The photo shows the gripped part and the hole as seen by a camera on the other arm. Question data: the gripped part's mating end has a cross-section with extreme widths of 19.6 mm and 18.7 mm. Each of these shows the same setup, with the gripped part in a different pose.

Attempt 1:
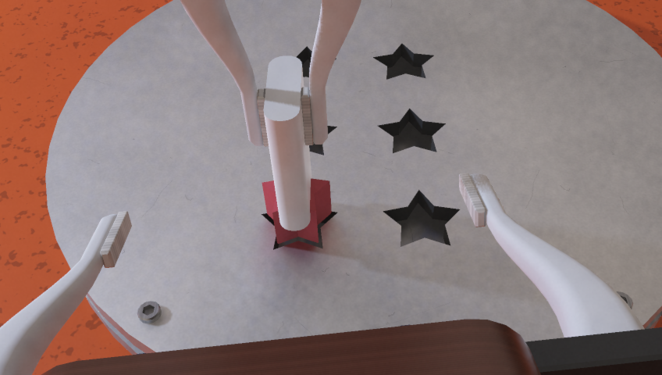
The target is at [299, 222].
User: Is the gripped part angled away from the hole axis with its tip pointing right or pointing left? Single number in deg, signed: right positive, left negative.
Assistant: 0
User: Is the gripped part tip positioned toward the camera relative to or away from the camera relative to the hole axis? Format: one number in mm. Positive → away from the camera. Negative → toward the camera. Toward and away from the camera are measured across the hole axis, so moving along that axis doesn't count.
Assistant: 0.0
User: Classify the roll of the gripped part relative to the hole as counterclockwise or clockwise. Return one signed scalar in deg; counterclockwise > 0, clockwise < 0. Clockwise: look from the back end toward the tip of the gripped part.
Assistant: 0
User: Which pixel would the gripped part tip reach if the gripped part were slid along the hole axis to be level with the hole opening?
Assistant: [299, 222]

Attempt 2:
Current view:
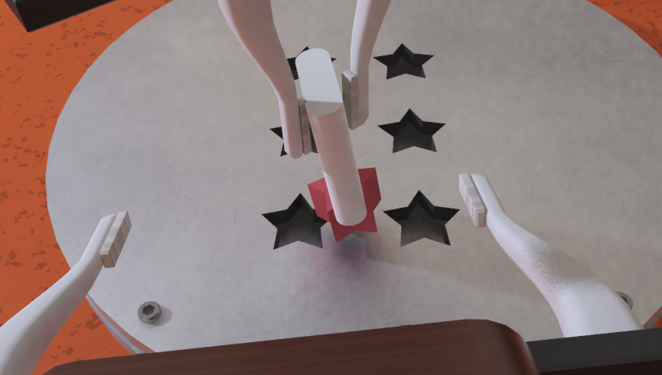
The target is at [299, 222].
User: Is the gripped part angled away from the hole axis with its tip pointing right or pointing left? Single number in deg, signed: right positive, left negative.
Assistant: 8
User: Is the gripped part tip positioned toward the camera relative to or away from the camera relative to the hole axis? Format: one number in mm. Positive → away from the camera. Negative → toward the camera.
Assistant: -3.4
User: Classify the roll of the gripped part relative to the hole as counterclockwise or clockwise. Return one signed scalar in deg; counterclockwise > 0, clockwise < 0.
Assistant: 10
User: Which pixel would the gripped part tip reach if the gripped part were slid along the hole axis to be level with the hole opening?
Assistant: [351, 228]

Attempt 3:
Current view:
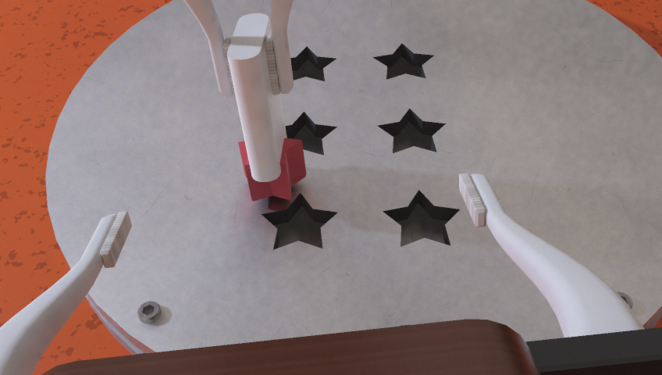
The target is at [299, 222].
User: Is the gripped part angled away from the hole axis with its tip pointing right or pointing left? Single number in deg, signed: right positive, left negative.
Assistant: 1
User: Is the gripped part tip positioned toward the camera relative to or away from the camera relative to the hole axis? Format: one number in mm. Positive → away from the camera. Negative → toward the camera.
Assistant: 15.6
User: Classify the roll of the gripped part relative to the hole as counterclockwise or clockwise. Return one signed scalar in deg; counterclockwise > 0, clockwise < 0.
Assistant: -3
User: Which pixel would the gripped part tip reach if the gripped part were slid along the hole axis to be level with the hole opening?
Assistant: [275, 187]

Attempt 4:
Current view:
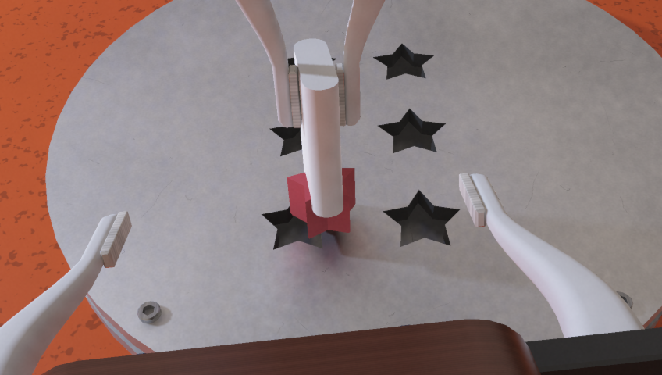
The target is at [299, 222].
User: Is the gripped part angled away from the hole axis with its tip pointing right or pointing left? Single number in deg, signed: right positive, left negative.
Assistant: -1
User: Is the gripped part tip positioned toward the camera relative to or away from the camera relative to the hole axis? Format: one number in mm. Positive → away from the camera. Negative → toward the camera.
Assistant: -1.9
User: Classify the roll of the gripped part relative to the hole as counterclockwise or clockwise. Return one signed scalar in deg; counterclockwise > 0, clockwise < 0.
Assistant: 10
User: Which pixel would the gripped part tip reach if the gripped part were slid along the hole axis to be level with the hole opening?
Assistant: [325, 225]

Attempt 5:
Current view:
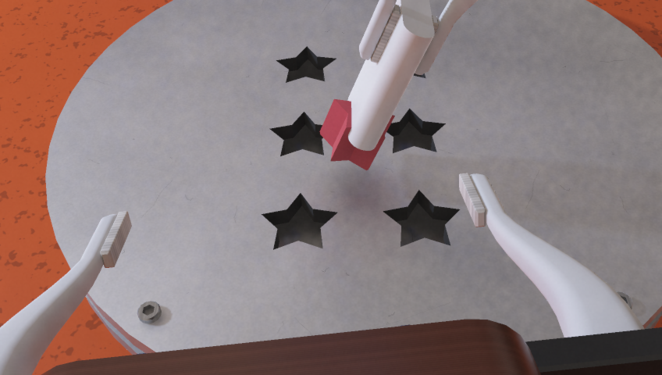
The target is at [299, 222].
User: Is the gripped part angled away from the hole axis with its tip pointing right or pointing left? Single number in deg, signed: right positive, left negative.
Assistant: -21
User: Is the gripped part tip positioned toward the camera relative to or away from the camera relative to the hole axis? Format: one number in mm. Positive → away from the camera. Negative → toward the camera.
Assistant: 21.0
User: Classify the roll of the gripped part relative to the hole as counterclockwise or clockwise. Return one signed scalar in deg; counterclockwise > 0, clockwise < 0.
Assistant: -1
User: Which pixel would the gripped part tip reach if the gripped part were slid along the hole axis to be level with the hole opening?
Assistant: [349, 169]

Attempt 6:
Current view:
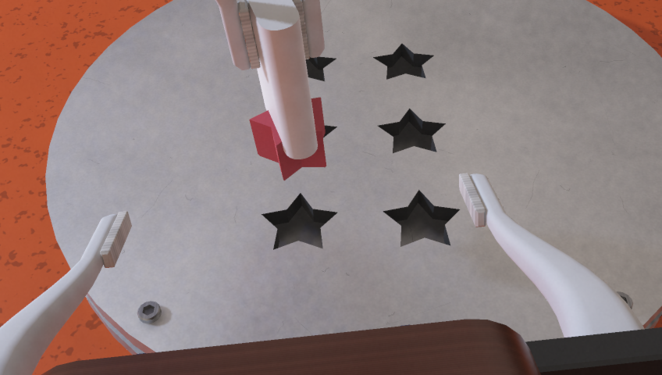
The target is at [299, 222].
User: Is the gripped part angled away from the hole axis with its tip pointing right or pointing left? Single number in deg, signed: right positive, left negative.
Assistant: 3
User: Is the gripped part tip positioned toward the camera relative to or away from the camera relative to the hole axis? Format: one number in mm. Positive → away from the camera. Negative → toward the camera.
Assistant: 1.7
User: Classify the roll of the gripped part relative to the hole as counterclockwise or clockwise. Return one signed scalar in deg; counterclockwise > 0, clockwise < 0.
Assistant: 20
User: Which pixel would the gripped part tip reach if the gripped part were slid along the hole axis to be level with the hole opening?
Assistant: [302, 218]
